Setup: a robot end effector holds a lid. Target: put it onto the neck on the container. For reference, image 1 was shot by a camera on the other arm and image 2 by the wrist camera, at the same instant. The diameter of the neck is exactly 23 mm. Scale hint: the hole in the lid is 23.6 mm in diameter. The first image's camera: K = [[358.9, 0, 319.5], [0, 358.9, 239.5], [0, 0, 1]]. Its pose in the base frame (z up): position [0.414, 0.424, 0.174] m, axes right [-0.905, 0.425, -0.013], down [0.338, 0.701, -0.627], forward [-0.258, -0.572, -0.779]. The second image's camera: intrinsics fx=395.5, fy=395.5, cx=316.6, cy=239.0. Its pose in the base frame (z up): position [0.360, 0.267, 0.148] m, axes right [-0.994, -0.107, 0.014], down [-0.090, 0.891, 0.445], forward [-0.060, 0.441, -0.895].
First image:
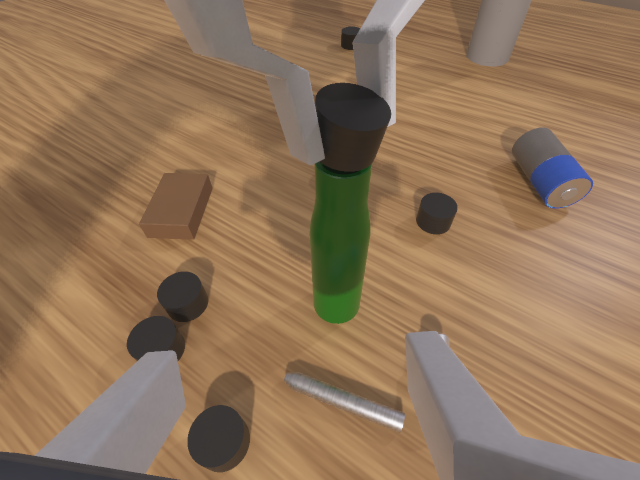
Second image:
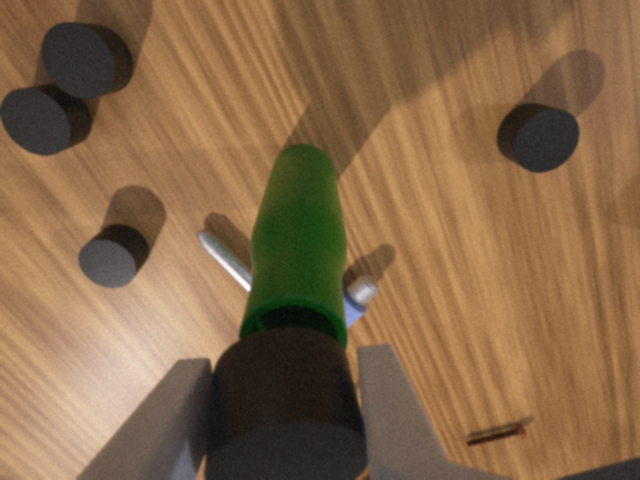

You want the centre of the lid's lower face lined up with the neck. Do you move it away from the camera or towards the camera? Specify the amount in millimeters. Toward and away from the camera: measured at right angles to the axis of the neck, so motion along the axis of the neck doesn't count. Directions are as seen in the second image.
Towards, 2 mm
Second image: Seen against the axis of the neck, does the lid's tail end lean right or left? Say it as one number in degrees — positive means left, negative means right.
-8
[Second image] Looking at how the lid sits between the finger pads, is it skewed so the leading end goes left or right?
Left
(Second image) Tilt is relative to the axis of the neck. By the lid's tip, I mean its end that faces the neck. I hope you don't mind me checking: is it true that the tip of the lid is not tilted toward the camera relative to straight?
No
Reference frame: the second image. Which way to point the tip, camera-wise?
Away from the camera.
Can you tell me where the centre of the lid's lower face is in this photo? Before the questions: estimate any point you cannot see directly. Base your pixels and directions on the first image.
x=342, y=147
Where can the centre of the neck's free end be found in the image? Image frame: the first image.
x=343, y=158
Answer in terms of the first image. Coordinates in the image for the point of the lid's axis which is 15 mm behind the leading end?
x=351, y=113
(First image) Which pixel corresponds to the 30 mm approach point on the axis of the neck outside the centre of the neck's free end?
x=346, y=85
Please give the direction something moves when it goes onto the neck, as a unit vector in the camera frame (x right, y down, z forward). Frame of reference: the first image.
[0.01, 0.63, 0.78]
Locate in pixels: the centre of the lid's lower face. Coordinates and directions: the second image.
x=282, y=372
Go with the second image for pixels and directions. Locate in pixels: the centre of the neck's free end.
x=293, y=342
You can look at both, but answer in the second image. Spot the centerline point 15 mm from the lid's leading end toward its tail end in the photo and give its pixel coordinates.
x=288, y=449
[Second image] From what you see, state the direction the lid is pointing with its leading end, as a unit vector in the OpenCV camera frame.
[-0.14, -0.57, 0.81]
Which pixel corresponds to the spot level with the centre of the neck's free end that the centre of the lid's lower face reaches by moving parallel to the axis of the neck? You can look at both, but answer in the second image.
x=284, y=347
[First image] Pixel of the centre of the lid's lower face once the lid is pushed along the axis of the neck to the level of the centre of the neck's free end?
x=341, y=162
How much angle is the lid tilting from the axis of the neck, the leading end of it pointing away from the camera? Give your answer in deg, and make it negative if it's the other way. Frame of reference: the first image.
+3
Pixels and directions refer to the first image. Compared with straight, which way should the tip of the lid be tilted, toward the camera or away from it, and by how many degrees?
Toward the camera, 3°
